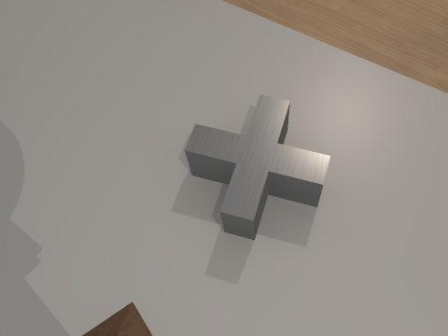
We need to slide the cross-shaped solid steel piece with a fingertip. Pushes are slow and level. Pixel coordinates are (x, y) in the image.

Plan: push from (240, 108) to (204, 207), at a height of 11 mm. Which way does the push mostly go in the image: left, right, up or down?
down

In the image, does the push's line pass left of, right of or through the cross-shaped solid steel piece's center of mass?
Left of it

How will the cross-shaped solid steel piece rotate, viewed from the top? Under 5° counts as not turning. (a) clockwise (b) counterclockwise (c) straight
b
